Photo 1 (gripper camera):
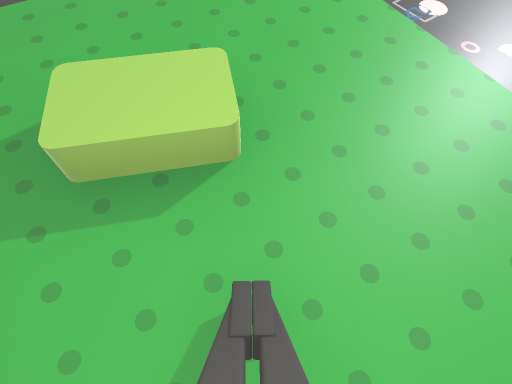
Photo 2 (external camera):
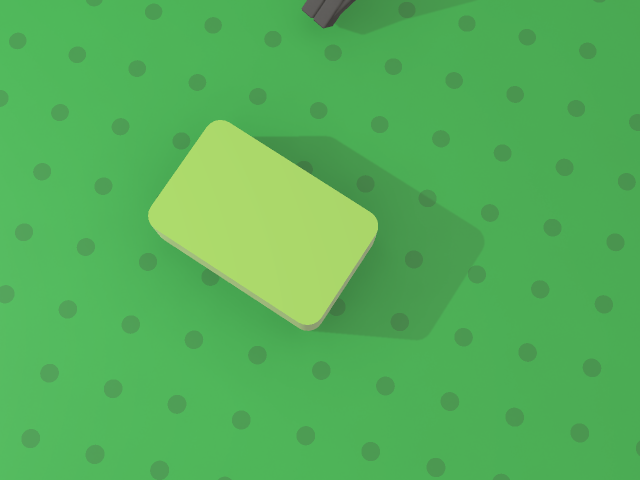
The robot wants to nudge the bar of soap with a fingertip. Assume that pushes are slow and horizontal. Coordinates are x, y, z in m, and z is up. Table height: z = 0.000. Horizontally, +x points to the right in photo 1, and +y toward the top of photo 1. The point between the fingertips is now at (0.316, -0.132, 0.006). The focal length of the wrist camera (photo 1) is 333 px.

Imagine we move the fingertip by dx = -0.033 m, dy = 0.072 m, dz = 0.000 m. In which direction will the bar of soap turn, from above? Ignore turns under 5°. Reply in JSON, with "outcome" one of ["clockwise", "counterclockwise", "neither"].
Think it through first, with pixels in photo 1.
The push goes from (251, 291) to (181, 135).
In photo 1, it goes mostly up.
The center of mass is at (148, 111). Projected to the push's height, it's at (152, 121).
The push's line passes right of the center of mass.
Pushing up, right of the center of mass, turns it counterclockwise.
Answer: {"outcome": "counterclockwise"}

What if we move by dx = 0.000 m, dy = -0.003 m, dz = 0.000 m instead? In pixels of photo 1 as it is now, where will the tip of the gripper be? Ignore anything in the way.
(251, 300)

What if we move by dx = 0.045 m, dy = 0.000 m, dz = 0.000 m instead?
(380, 292)

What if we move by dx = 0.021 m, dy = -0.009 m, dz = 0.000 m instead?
(312, 319)

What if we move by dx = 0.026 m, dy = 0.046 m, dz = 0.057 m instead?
(344, 67)
